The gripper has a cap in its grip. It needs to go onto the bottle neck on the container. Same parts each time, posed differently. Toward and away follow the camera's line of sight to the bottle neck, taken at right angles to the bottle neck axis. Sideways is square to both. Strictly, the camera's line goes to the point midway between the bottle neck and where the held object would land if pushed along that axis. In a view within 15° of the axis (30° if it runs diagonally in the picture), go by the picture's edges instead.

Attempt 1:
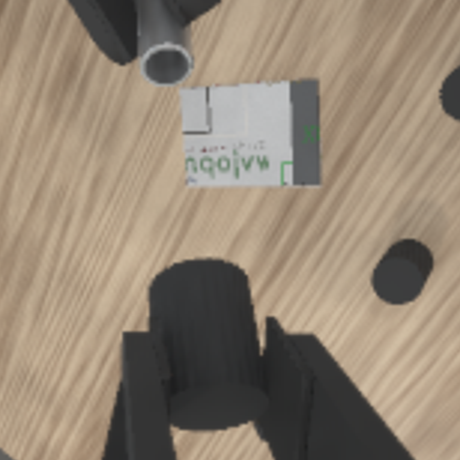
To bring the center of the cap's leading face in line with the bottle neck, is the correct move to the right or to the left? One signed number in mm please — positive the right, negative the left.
-3
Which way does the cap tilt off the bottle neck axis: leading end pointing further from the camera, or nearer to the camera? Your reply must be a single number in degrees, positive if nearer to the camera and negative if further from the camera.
0
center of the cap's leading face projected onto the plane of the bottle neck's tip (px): [180, 67]

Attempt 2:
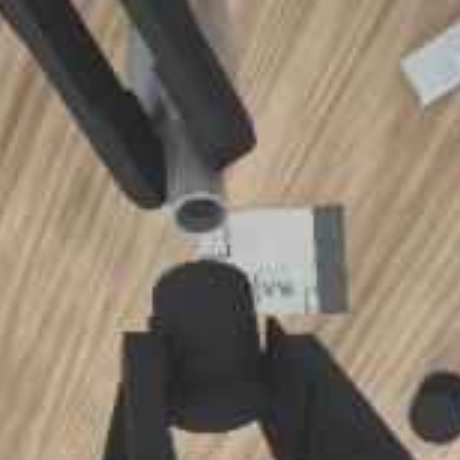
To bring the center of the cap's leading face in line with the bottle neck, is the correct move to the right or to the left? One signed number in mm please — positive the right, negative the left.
+1
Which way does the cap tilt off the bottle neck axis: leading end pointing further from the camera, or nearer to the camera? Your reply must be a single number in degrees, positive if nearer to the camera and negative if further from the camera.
0
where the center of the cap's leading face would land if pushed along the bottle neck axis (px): [192, 211]

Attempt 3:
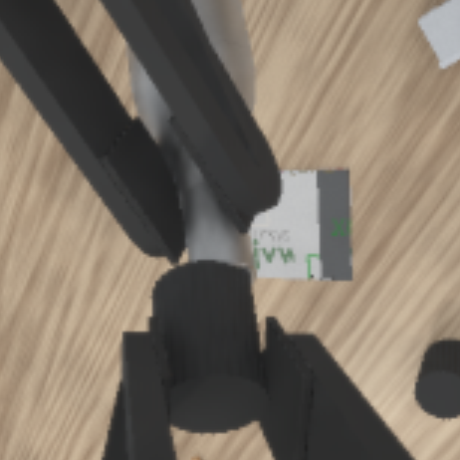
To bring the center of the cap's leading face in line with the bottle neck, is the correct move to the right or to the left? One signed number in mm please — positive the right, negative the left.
+4
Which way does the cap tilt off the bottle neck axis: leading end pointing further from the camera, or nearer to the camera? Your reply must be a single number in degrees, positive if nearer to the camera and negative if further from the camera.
-10
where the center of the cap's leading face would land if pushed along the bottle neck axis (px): [200, 284]

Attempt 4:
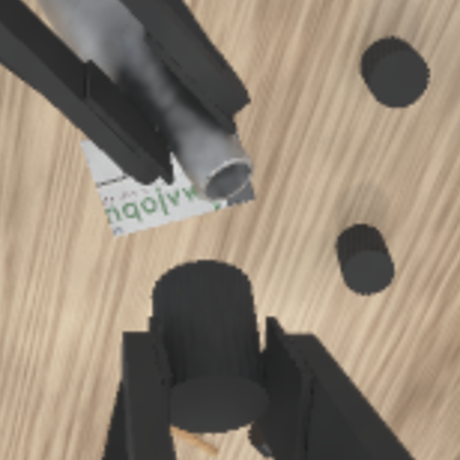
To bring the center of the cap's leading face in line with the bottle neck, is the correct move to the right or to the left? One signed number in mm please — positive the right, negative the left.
+15
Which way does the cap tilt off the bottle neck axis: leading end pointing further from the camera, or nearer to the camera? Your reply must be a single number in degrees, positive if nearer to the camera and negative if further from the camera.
-19
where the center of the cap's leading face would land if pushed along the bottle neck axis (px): [157, 219]
